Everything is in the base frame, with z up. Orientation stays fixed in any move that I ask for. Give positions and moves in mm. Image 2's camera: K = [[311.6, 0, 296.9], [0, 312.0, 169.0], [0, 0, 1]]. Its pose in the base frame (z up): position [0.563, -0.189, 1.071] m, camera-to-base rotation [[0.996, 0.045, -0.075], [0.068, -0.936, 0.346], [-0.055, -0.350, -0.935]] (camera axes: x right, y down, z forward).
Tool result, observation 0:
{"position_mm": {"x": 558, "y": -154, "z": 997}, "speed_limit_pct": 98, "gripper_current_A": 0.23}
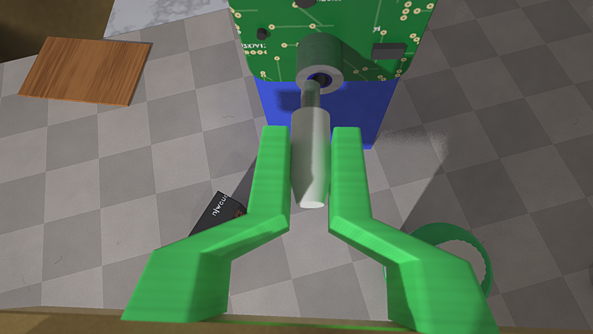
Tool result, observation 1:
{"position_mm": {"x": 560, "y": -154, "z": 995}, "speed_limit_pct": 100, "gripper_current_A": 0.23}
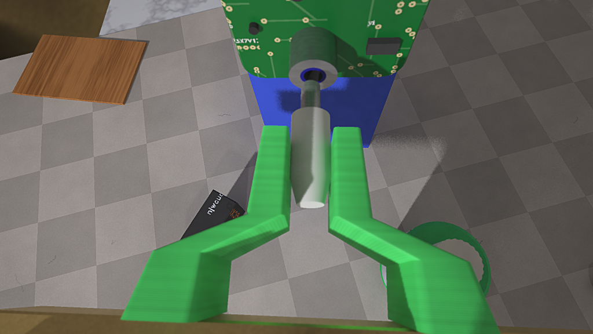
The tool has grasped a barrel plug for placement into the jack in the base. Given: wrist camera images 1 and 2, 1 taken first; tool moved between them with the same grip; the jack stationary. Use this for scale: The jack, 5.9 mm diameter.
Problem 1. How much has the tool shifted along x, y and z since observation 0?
{"x": 2, "y": 0, "z": -2}
